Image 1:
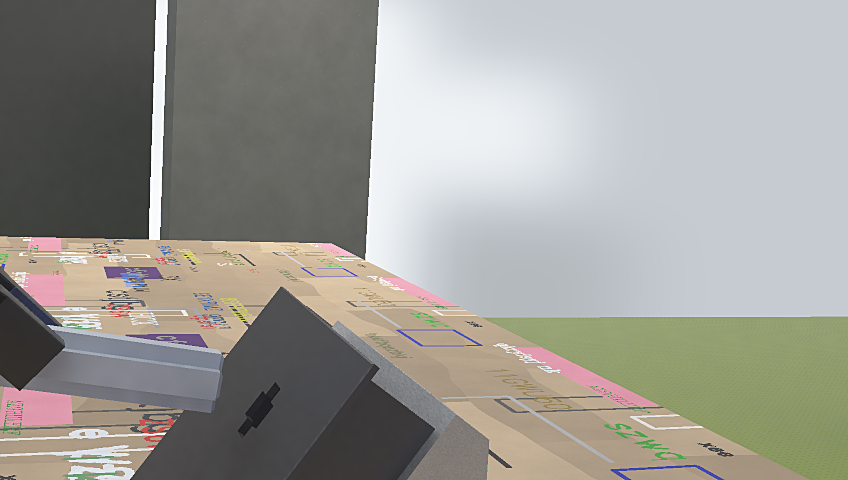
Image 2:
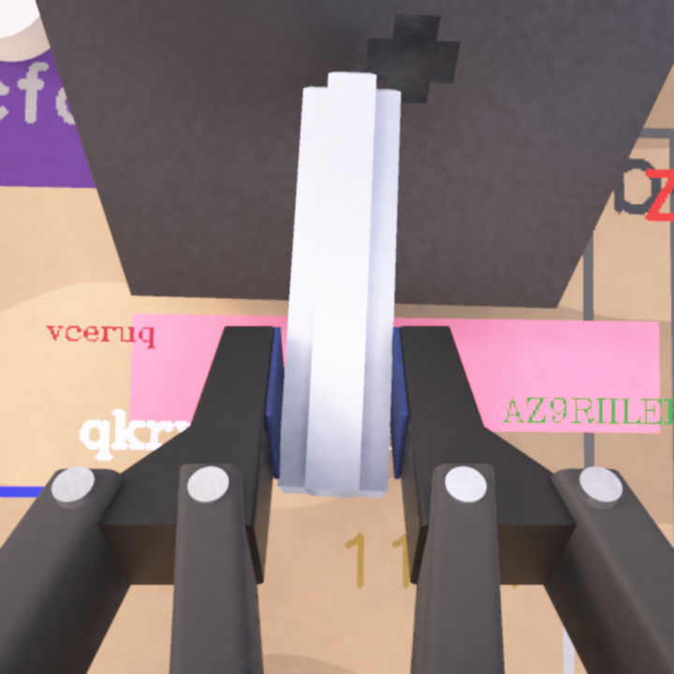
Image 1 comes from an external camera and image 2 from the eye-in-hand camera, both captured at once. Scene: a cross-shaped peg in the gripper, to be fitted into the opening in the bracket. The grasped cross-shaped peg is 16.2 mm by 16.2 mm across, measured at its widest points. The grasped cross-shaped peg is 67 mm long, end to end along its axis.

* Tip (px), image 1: [218, 381]
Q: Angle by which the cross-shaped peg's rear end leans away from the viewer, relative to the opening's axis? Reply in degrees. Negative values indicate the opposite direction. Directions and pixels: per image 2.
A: 27.0
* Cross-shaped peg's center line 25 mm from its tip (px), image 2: [345, 234]
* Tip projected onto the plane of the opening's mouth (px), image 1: [249, 403]
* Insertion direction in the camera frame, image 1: [0.73, 0.60, 0.31]
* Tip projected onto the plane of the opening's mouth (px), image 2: [351, 66]
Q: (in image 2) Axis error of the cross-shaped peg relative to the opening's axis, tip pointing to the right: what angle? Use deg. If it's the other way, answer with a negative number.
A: 6.1
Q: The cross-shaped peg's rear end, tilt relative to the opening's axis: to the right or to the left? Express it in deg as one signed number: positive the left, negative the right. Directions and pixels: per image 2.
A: 6.1
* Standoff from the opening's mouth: 10.9 mm
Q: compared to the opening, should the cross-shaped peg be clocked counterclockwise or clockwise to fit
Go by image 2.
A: clockwise
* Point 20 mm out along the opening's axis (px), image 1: [199, 367]
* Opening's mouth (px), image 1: [258, 410]
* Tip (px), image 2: [352, 97]
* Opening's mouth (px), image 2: [411, 61]
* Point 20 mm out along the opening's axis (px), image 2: [420, 122]
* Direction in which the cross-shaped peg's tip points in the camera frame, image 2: [0.05, -0.98, 0.20]
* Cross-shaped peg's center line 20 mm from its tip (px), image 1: [143, 371]
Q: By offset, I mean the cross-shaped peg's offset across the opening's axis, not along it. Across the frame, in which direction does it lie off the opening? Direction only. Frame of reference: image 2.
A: left
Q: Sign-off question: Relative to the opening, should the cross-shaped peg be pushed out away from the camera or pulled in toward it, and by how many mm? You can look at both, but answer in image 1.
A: In toward the camera, 11.0 mm
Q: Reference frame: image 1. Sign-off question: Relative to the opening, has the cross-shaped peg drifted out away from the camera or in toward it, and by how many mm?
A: Out away from the camera, 11.0 mm
